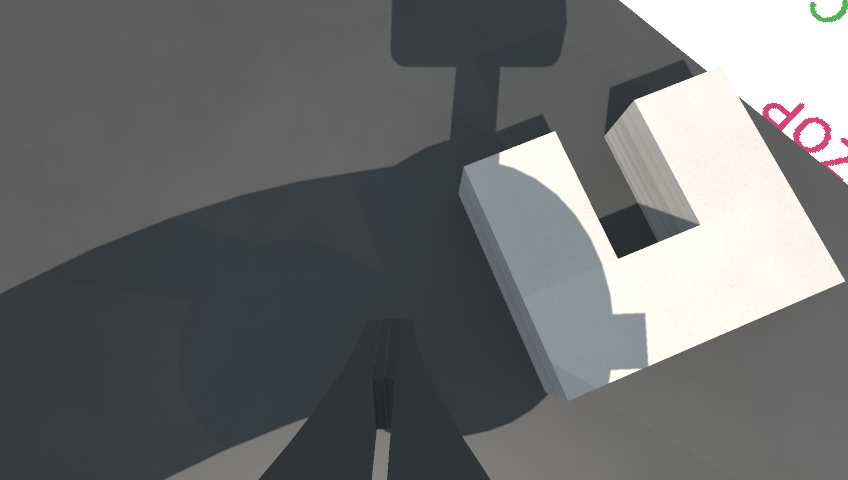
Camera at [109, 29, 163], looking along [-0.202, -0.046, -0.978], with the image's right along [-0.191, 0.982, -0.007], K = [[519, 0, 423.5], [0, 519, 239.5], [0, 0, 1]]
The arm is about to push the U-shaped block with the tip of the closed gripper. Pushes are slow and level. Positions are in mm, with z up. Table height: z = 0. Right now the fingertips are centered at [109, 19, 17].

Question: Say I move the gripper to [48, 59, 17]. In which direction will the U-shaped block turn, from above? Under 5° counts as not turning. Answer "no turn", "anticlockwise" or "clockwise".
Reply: clockwise
